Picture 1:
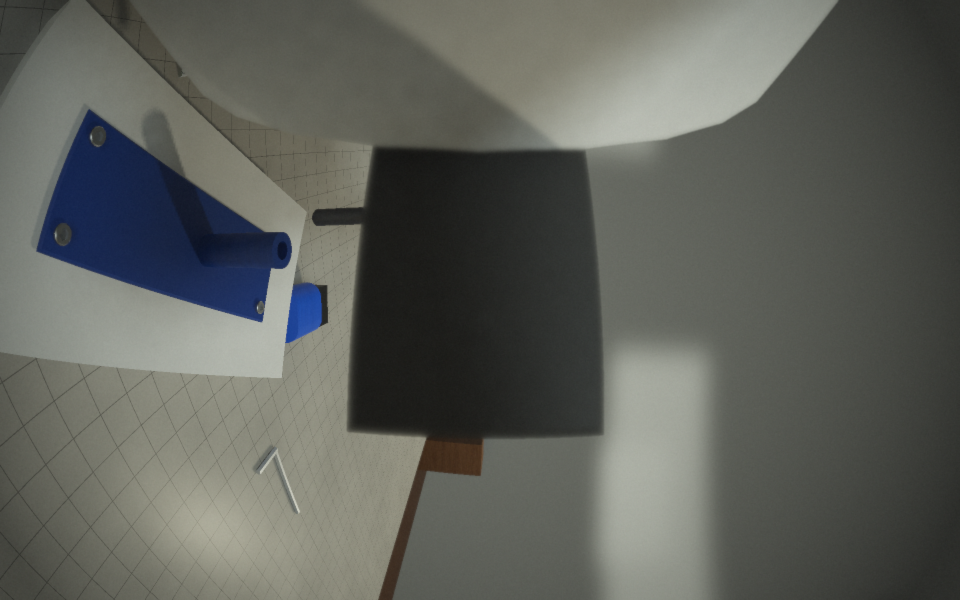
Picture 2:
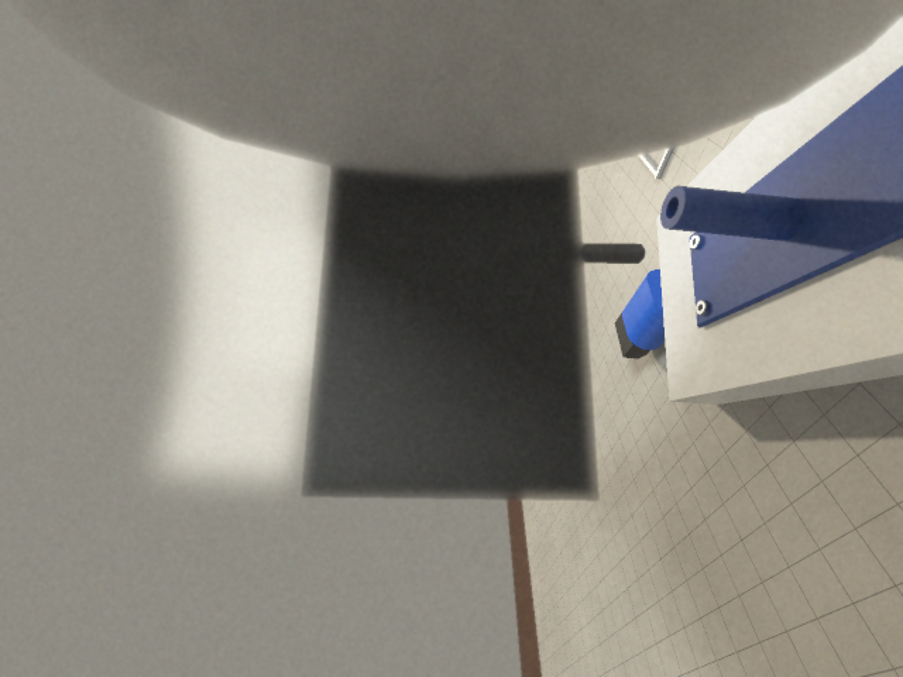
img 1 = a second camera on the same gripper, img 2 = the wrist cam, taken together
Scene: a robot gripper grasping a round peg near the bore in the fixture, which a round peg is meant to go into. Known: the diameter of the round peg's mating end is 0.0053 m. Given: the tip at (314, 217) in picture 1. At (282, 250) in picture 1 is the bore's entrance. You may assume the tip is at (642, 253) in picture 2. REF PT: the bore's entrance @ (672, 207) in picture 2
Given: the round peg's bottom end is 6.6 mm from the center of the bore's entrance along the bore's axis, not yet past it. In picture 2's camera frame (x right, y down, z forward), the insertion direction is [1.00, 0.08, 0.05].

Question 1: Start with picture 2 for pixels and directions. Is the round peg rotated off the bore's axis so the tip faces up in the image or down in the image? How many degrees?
Up, 5 deg
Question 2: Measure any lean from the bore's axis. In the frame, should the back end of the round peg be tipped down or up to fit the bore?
up
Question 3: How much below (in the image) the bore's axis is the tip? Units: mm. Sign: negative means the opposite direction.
+12.4
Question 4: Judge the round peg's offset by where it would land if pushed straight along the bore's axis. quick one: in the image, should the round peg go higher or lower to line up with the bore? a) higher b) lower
a
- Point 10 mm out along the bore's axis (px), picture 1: (310, 250)
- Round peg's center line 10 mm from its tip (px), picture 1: (344, 216)
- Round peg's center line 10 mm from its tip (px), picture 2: (604, 253)
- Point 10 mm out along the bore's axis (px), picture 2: (635, 204)
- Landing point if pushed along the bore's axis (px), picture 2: (666, 256)
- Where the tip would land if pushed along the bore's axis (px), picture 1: (296, 218)
